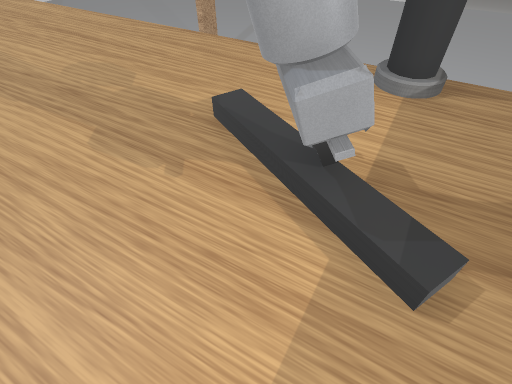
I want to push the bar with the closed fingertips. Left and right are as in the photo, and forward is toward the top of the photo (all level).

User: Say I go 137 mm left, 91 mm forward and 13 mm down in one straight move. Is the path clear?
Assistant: No.
